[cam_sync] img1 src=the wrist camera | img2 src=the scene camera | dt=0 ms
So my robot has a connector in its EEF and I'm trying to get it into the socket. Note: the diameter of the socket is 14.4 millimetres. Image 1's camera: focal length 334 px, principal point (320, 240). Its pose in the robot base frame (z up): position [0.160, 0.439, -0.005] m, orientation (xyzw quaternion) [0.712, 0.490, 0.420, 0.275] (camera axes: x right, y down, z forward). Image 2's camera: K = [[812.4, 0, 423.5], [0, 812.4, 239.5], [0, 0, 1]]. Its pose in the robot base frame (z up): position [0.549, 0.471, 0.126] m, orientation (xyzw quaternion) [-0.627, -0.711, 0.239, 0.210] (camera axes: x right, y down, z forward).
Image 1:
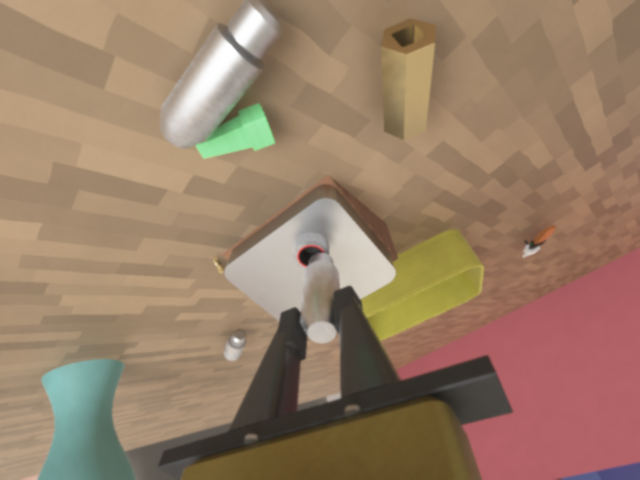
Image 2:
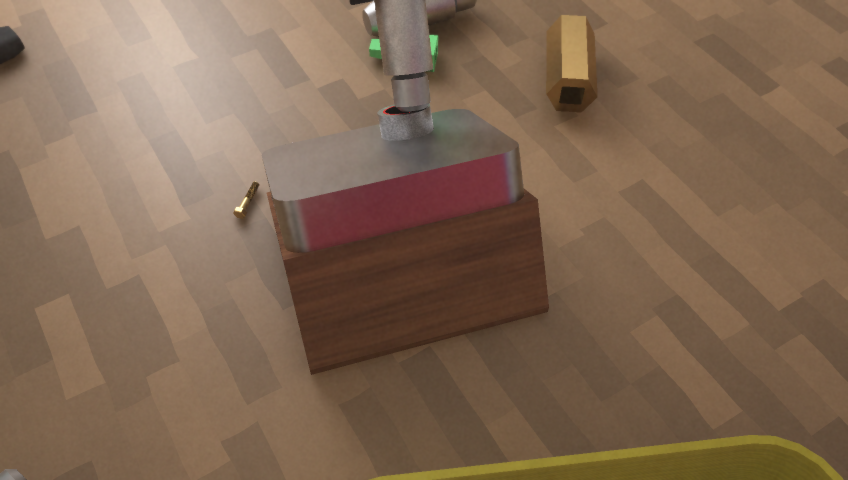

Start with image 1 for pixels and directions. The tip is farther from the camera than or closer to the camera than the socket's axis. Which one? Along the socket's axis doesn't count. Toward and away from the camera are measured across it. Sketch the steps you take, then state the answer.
Image 1: tip at (321, 261), socket at (311, 256)
Image 2: tip at (413, 109), socket at (403, 108)
Let g be the gap along the axis, d the offset away from image 1's camera, and s the offset to the right in image 1
s ≈ 5.5 mm
In image 1 it looks 2.5 mm out along the axis: 0.59 g + 0.81 d - 0.02 s = 2.5
In image 2 it looks -0.7 mm out along the axis: 0.97 g - 0.2 d - 0.11 s = -0.7
Solving: g = 0.5 mm, d = 2.9 mm
=> farther

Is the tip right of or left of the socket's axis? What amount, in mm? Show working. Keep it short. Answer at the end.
Tip at (321, 261), socket at (311, 256)
Gap along the axis ≈ 0.5 mm
Pushed straight in, it lands at (321, 260)
Its miss has a component of 9.9 px right
Scale that way ≈ 1.79 px/mm
Offset = 9.9 / 1.79 = 5.5 mm
=> 5.5 mm right

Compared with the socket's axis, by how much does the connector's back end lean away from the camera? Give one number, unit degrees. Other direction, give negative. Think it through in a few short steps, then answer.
Tip at (321, 261)
50 mm back along its center line: (321, 322)
If it were straight, that would be at (322, 330)
The difference has a component of 7.1 px closer to the camera
At about 1.61 px/mm, that's 7.1 / 1.61 = 4.4 mm
Its back end leans asin(4.4 / 50) = 5° that way, so its tip points farther from the camera
=> -5
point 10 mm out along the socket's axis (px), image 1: (311, 267)
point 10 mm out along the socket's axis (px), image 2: (399, 82)
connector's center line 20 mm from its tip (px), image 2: (406, 54)
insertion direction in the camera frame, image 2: [0.15, 0.91, 0.38]
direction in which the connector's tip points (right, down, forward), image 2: [0.12, 0.94, 0.31]
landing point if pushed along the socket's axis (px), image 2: (413, 110)
